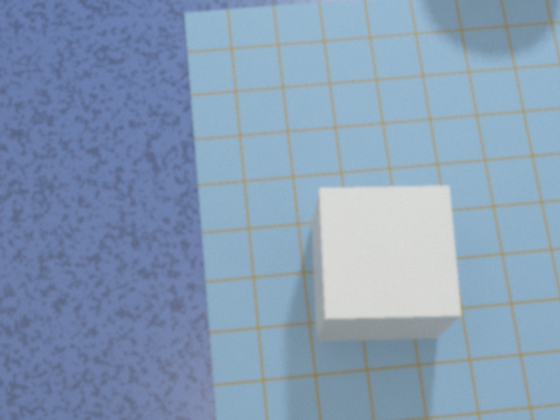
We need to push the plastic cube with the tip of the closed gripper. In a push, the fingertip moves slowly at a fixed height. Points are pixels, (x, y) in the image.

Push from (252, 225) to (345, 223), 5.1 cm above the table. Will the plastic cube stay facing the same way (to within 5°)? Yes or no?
No

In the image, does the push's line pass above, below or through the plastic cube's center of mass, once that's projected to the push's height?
Above it

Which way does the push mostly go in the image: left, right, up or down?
right
